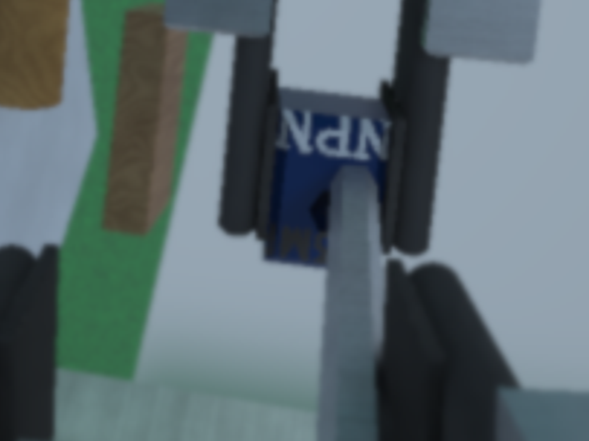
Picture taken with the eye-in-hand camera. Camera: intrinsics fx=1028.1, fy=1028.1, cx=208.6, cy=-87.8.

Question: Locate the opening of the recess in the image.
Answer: [333, 212]

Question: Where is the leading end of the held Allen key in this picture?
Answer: [354, 183]

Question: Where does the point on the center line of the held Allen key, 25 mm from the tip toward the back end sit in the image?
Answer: [354, 246]

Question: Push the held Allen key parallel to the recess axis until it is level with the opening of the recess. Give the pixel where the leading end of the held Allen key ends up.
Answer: [353, 182]

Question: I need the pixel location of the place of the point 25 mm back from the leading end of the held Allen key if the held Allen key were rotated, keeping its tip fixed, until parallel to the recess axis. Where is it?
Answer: [369, 240]

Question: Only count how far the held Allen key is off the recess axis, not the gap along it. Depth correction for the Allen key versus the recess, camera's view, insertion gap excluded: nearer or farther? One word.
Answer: farther

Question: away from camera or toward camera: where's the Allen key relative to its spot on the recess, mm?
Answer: toward camera, 4.0 mm

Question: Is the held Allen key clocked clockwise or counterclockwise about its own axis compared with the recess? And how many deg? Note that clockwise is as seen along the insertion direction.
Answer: 4° counterclockwise

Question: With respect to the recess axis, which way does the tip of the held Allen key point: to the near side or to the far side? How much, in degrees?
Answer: 1° to the near side

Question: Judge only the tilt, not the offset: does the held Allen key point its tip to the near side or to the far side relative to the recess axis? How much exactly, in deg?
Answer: 1° to the near side

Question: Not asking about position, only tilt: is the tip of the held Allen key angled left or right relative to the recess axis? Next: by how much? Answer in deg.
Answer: 5° right

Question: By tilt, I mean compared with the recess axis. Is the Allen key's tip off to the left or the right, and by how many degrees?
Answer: The right, 5°

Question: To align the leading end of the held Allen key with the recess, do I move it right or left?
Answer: Left

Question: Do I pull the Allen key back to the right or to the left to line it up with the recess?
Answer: left
